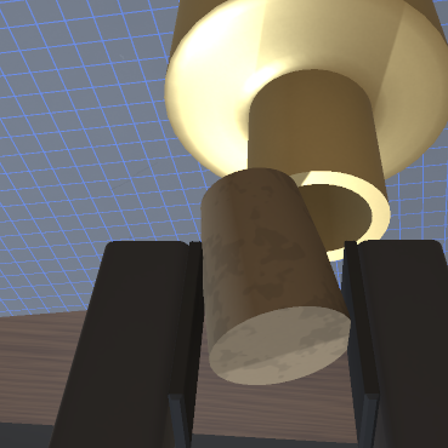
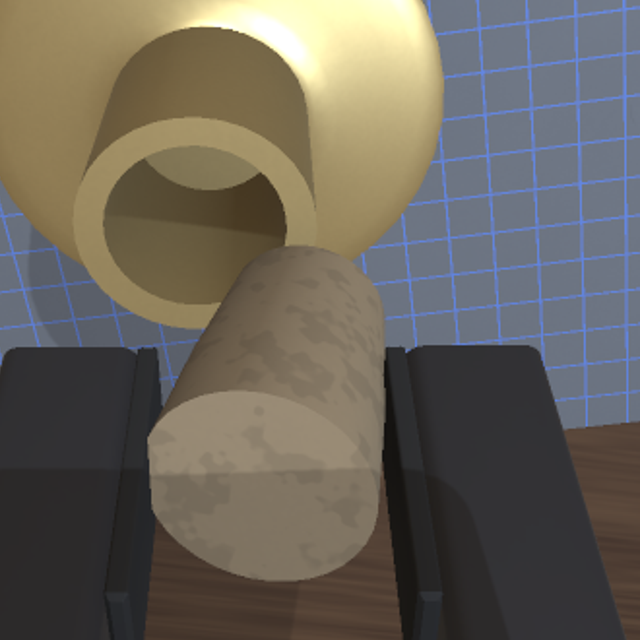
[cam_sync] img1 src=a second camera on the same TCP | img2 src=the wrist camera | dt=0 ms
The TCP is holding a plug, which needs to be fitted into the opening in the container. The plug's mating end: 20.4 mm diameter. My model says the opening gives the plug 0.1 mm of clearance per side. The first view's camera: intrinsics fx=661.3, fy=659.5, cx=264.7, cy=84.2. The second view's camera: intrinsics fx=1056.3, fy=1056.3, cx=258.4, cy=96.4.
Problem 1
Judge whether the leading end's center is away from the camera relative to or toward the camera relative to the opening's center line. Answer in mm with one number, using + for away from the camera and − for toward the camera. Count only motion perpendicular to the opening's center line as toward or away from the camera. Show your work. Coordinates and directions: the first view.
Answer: The first view: leading end at (250, 201), opening at (317, 220)
The second view: leading end at (306, 312), opening at (194, 228)
Let g be the gap along the axis, d the offset away from the first view's camera, and s the offset to the right in the first view
s ≈ -12.3 mm
In the first view it looks -3.8 mm out along the axis: 0.79 g + 0.62 d + 0.04 s = -3.8
In the second view it looks 8.0 mm out along the axis: 0.51 g - 0.85 d + 0.14 s = 8.0
Solving: g = 3.3 mm, d = -9.5 mm
Final answer: -9.5
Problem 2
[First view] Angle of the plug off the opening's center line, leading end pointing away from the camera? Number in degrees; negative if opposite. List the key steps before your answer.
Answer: If it were straight, the plug would be seen about 50° from end-on
It's seen about 51° from end-on
Its tail end leans 51 - 50 = 1° away from the camera, so its leading end points toward the camera
Final answer: -1
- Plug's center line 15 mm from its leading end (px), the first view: (266, 274)
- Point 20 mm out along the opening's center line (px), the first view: (324, 316)
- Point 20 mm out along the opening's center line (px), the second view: (181, 336)
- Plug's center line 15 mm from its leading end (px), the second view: (282, 398)
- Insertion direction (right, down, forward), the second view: [0.01, -0.40, 0.92]
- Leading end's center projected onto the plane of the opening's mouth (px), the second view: (305, 296)
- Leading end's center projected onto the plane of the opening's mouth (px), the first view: (250, 188)
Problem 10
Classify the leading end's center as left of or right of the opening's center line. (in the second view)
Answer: Right
